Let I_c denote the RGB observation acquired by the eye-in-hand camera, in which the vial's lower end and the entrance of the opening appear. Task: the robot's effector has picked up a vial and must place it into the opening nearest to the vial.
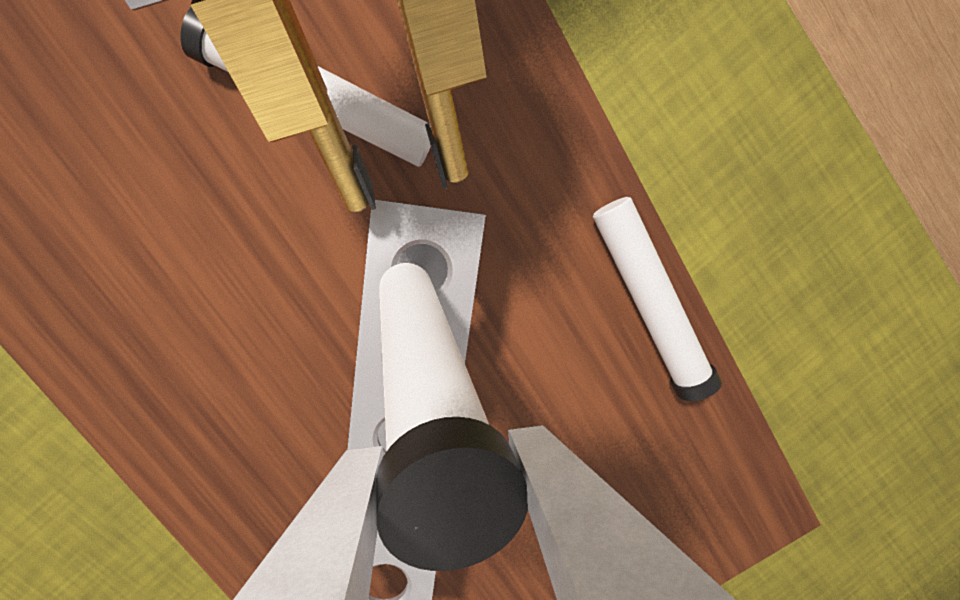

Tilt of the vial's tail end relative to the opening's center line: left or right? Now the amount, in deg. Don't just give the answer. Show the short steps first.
Leading end at (405, 287)
50 mm back along its center line: (416, 335)
If it were straight, that would be at (398, 312)
The difference has a component of 17.3 px right
At about 3.13 px/mm, that's 17.3 / 3.13 = 5.5 mm
Its tail end leans asin(5.5 / 50) = 6° that way, so its leading end points left
Answer: Right, 6 deg
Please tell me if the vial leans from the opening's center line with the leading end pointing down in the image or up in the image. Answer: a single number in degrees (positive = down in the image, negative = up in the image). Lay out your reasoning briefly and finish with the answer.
Leading end at (405, 287)
50 mm back along its center line: (416, 335)
If it were straight, that would be at (398, 312)
The difference has a component of 23.8 px down in the image
At about 3.03 px/mm, that's 23.8 / 3.03 = 7.9 mm
Its tail end leans asin(7.9 / 50) = 9° that way, so its leading end points up in the image
Answer: -9
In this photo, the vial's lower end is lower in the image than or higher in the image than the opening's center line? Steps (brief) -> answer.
Leading end at (405, 287), opening at (421, 270)
Gap along the axis ≈ 10.9 mm
Pushed straight in, it lands at (406, 283)
Its miss has a component of 13.0 px down in the image
Scale that way ≈ 2.2 px/mm
Offset = 13.0 / 2.2 = 5.9 mm
Answer: Lower
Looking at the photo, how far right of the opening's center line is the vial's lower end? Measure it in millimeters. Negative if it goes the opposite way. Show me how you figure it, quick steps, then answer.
Leading end at (405, 287), opening at (421, 270)
Gap along the axis ≈ 10.9 mm
Pushed straight in, it lands at (406, 283)
Its miss has a component of 15.4 px left
Scale that way ≈ 2.23 px/mm
Offset = 15.4 / 2.23 = 6.9 mm
Answer: -6.9
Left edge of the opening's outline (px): (395, 270)
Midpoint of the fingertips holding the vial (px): (447, 448)
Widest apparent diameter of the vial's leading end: 47 px
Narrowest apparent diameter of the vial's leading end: 44 px
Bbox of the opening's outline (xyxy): [395, 244, 448, 296]
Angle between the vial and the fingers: 11 deg
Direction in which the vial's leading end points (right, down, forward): [-0.18, -0.33, 0.93]
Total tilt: 11 deg
